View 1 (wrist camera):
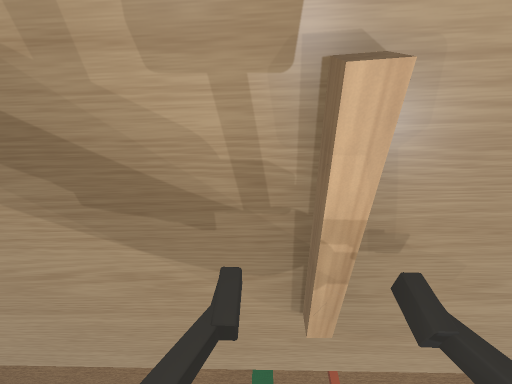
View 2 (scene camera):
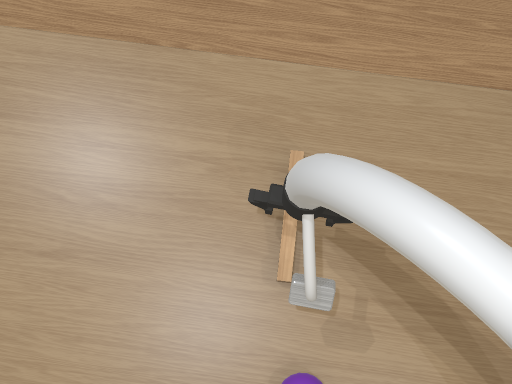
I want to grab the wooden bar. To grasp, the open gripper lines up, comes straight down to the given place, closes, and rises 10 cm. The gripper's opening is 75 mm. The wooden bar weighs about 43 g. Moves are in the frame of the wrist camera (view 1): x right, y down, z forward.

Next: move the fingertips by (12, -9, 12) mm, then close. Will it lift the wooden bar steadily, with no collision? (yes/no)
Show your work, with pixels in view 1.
Open fingertips: (266, 250) and (403, 255)
Their height above the table: 14 mm
Way in: clear.
The fingers overlap it by 5 mm from their tips.
Width at the pads: 20 mm
Once gripped, the pads press on it about 5° from head-on.
Weight: about 43 g
Center of mass: (331, 248), 2 mm horizontally from the middle of where it's gripped
The pads can hold that.
Answer: yes
